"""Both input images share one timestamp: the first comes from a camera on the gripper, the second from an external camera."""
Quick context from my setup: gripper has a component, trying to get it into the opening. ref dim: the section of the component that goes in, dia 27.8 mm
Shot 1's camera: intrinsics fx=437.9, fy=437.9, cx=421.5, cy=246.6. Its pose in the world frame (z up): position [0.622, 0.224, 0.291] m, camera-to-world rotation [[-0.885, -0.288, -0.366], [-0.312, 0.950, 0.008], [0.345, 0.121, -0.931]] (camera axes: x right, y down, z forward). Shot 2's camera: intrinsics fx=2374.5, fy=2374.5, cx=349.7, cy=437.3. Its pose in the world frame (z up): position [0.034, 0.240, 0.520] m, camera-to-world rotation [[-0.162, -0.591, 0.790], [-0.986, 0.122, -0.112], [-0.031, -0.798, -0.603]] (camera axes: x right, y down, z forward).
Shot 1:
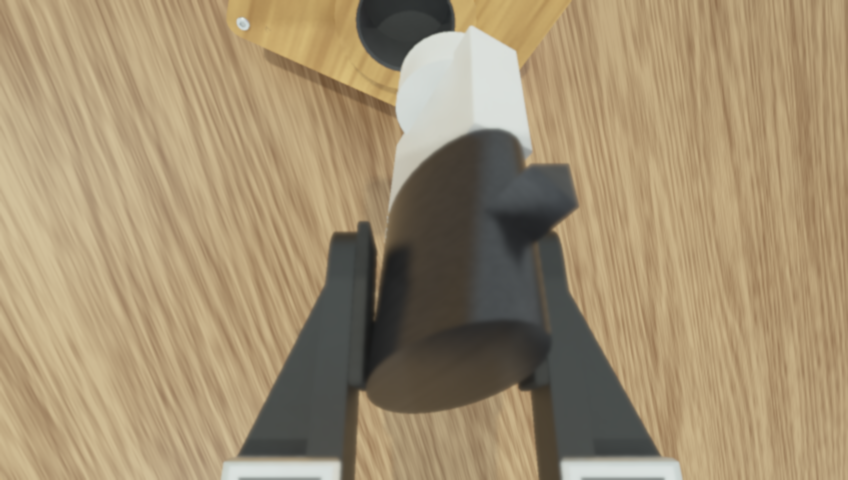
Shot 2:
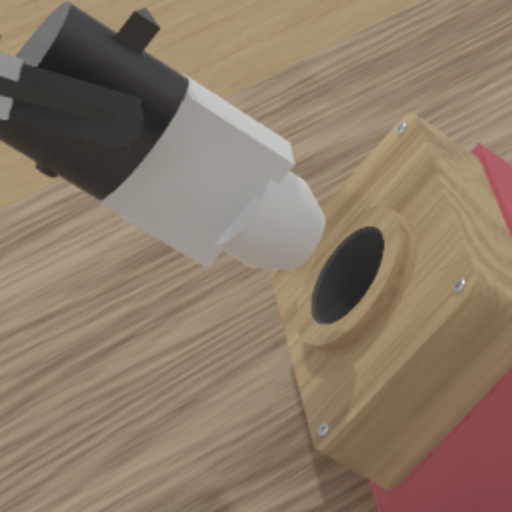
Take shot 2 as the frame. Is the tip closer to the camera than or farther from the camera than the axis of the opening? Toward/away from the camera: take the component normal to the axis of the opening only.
Closer
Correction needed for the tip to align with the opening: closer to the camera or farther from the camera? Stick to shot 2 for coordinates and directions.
Farther
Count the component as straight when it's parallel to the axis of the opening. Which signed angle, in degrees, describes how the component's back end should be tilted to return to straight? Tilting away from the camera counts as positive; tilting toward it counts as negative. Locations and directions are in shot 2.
-3°
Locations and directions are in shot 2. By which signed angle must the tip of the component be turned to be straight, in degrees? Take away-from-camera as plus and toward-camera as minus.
+3°
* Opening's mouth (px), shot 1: (405, 26)
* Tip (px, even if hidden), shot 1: (450, 64)
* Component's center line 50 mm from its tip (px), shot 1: (449, 186)
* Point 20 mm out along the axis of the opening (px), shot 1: (404, 58)
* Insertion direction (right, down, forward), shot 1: [0.00, -0.79, 0.62]
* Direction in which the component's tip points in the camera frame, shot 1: [0.05, -0.79, 0.62]
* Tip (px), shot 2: (304, 241)
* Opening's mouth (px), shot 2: (347, 275)
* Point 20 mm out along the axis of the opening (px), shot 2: (293, 241)
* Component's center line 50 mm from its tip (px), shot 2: (157, 148)
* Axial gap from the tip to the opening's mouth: 24 mm
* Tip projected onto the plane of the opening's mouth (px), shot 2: (368, 281)
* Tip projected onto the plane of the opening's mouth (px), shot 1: (448, 25)
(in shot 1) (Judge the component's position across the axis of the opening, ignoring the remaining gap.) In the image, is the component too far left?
No
